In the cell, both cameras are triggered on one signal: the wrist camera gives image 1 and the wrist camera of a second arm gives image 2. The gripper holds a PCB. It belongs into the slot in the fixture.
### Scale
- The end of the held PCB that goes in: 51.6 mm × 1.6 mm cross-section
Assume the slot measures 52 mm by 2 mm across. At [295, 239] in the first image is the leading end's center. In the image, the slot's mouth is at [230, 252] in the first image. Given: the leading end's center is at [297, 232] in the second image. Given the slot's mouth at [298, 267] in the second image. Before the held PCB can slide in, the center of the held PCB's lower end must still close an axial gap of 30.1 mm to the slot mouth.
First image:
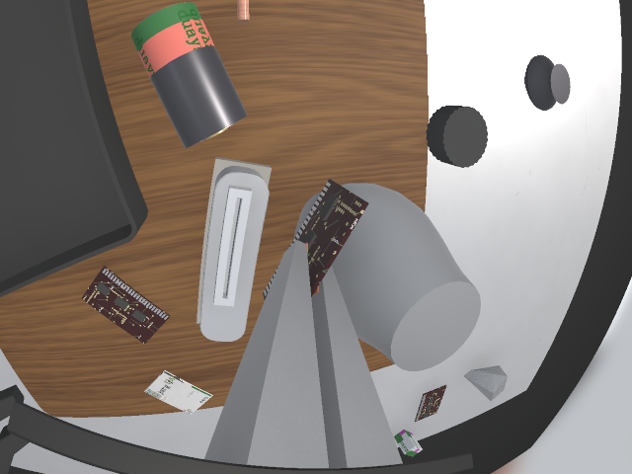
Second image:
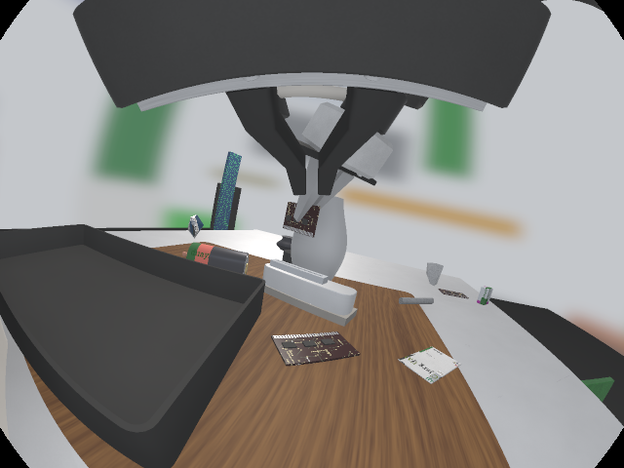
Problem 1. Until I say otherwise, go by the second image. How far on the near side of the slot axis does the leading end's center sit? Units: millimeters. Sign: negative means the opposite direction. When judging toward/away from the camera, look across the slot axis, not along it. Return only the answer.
-28.5

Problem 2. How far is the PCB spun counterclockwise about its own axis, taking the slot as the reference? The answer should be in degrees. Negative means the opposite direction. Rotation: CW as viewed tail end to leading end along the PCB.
-18

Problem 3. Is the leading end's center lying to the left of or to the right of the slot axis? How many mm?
7.6 mm left

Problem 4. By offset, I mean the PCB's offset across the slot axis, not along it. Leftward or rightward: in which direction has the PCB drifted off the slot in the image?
Leftward
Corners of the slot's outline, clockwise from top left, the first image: [237, 198], [241, 199], [226, 298], [222, 298]
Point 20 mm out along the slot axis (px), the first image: [233, 271]
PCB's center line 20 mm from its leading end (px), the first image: [310, 262]
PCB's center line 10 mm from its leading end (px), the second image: [299, 223]
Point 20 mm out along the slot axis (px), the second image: [302, 247]
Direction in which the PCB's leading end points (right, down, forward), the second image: [-0.20, 0.98, 0.08]
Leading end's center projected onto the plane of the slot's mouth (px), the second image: [291, 260]
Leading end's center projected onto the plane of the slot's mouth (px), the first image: [281, 214]
